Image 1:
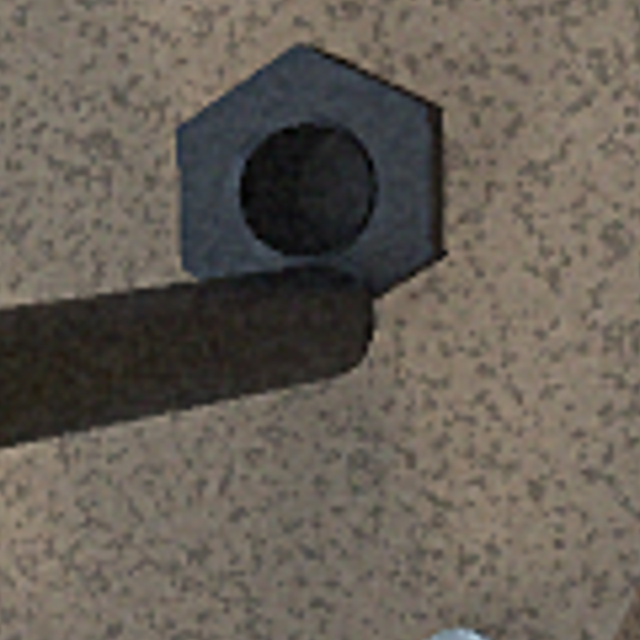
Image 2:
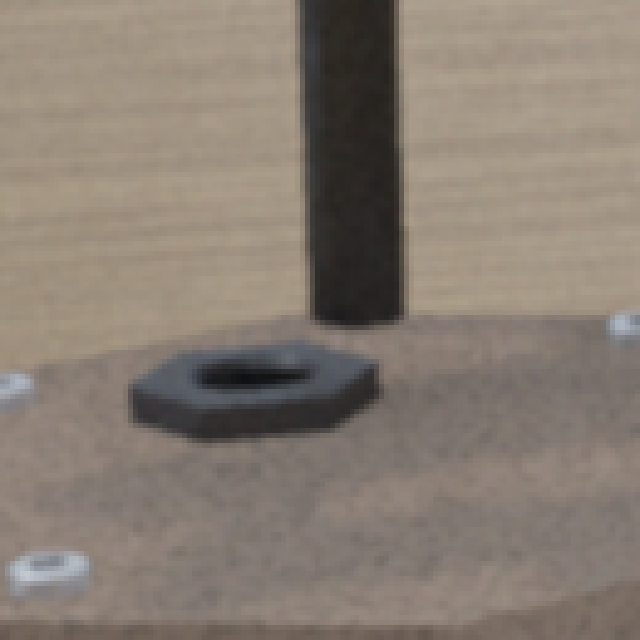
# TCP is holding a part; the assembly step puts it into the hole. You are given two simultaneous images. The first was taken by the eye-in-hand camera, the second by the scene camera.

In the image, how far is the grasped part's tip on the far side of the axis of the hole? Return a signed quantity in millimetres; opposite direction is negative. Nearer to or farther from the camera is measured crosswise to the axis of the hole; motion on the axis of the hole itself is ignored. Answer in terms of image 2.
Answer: 3.1
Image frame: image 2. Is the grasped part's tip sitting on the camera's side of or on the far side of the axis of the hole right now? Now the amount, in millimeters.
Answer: 3.1 mm to the far side
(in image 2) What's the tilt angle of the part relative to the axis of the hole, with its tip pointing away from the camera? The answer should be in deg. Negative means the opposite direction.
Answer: 6
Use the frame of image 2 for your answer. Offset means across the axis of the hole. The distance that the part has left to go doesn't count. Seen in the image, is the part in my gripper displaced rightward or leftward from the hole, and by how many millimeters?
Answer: Rightward, 8.2 mm
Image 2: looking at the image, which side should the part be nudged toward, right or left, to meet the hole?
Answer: left
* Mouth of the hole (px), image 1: (299, 190)
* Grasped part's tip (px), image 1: (318, 322)
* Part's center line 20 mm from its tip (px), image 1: (159, 350)
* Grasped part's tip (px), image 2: (358, 312)
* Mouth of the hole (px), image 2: (253, 373)
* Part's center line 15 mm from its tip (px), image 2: (351, 127)
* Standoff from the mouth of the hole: 3.4 mm
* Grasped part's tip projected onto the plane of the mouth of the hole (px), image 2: (361, 354)
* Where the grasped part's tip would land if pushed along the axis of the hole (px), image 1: (337, 319)
